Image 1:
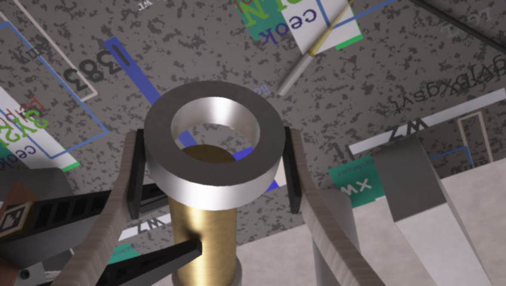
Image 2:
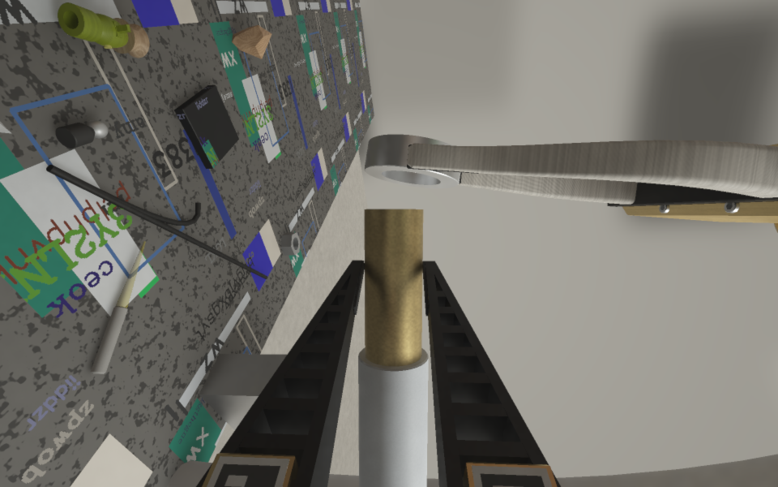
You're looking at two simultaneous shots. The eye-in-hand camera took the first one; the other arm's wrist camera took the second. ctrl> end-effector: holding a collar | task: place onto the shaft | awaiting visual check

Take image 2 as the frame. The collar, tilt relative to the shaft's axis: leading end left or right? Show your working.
Leading end at [411, 178]
10 mm back along its center line: [414, 156]
If it were straight, that would be at [411, 155]
The difference has a component of 3.4 px right
At about 2.26 px/mm, that's 3.4 / 2.26 = 1.5 mm
Its tail end leans asin(1.5 / 10) = 9° that way, so its leading end points left
=> left

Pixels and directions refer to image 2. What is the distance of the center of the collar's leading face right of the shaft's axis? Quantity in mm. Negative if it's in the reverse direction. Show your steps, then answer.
Leading end at [411, 178], shaft at [393, 209]
Gap along the axis ≈ 13.8 mm
Pushed straight on, it lands at [410, 209]
Its miss has a component of 17.0 px right
Scale that way ≈ 2.26 px/mm
Offset = 17.0 / 2.26 = 7.5 mm
=> 7.5

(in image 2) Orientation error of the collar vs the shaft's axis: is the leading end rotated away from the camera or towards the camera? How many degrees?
towards, 5°

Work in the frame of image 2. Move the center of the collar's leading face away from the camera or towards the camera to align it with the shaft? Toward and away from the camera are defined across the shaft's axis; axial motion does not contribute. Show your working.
Image 2: leading end at [411, 178], shaft at [393, 209]
Image 1: leading end at [213, 153], shaft at [201, 168]
Let g be the gap along the axis, d the offset away from image 2's camera, and s the offset to the right in image 2
s ≈ 7.5 mm
In image 2 it looks 13.8 mm out along the axis: 1.0 g - 0.01 d = 13.8
In image 1 it looks 3.9 mm across the axis (right is positive): 1.0 d - 0.04 s = 3.9
Solving: g = 13.8 mm, d = 4.2 mm
=> towards
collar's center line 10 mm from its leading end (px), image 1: [215, 133]
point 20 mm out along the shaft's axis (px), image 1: [199, 124]
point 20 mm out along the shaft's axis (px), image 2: [393, 162]
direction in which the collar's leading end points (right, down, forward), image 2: [-0.16, 0.99, 0.01]
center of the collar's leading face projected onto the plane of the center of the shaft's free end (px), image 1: [214, 183]
